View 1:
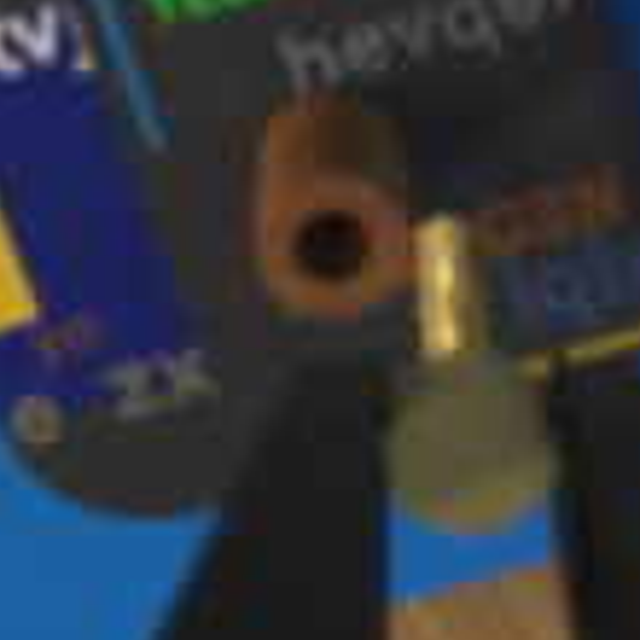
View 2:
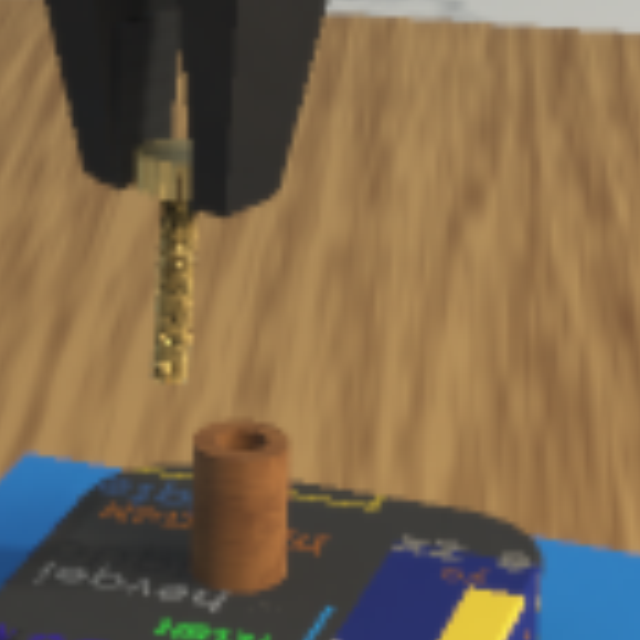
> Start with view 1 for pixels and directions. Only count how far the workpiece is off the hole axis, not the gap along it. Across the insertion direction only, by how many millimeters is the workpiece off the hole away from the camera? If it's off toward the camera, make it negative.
-2.7 mm
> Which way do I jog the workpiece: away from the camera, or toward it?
away
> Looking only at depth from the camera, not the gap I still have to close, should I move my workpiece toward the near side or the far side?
Toward the far side.
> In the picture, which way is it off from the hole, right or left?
right
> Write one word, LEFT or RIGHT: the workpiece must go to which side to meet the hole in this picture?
LEFT
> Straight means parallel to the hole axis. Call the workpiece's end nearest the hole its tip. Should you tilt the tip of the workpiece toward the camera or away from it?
away
